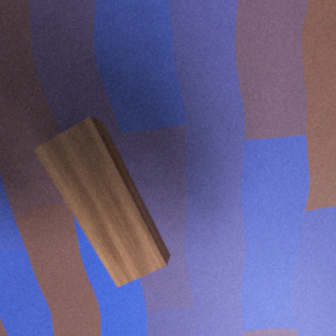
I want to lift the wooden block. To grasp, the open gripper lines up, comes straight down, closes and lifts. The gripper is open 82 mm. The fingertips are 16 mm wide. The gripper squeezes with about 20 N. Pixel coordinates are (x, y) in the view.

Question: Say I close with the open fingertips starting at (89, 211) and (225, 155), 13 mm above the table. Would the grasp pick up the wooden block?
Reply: No
